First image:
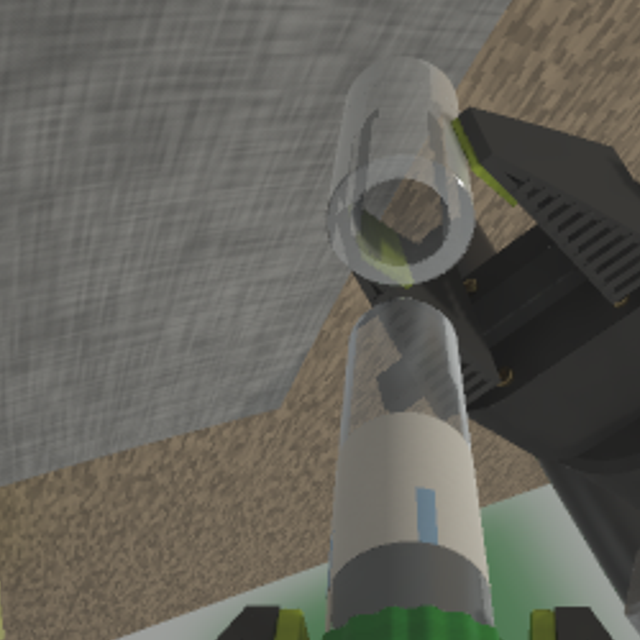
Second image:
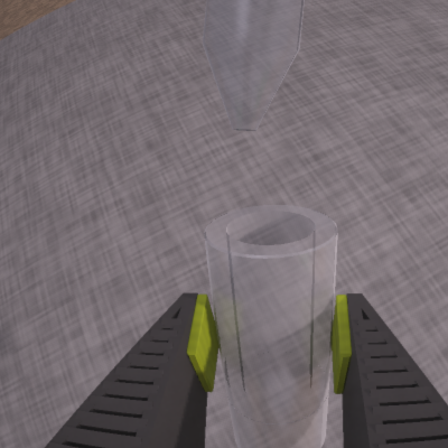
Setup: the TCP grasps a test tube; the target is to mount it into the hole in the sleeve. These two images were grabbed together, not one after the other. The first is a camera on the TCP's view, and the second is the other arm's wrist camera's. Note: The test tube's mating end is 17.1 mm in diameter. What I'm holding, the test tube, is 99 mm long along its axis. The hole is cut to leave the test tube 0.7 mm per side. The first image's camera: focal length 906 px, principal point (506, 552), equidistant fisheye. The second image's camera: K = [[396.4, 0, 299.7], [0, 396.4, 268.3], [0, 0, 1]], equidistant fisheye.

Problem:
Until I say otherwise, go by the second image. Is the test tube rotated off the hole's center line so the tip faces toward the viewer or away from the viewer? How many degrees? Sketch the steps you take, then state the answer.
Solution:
If it were straight, the test tube would be seen about 82° from end-on
It's seen about 86° from end-on
Its back end leans 86 - 82 = 4° away from the viewer, so its tip points toward the viewer
=> Toward, 4 degrees

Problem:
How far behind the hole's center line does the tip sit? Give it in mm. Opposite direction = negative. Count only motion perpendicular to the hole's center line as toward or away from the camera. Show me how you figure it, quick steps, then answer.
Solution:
The second image: tip at (244, 129), hole at (270, 226)
The first image: tip at (402, 308), hole at (400, 223)
Let g be the gap along the axis, d the offset away from the second image's camera, and s the offset to the right in the second image
s ≈ -4.4 mm
In the second image it looks 17.6 mm out along the axis: 0.92 g + 0.38 d + 0.01 s = 17.6
In the first image it looks 14.7 mm out along the axis: 0.44 g - 0.59 d - 0.67 s = 14.7
Solving: g = 21.0 mm, d = -4.3 mm
=> -4.3

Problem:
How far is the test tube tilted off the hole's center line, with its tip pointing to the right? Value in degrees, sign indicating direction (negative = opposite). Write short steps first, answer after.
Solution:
Tip at (244, 129)
20 mm back along its center line: (253, 21)
If it were straight, that would be at (241, 20)
The difference has a component of 11.4 px to the right
At about 5.78 px/mm, that's 11.4 / 5.78 = 2.0 mm
Its back end leans asin(2.0 / 20) = 6° that way, so its tip points to the left
=> -6

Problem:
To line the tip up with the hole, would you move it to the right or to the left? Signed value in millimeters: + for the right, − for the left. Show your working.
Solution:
Tip at (244, 129), hole at (270, 226)
Gap along the axis ≈ 20.8 mm
Pushed straight in, it lands at (249, 235)
Its miss has a component of 21.6 px to the left
Scale that way ≈ 4.94 px/mm
Offset = 21.6 / 4.94 = 4.4 mm
=> 4.4
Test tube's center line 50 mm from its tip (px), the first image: (405, 474)
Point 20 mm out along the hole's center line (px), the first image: (400, 275)
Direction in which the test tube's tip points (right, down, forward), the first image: [-0.10, -0.64, 0.76]
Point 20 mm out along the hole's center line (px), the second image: (268, 130)
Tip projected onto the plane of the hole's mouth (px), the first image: (402, 251)
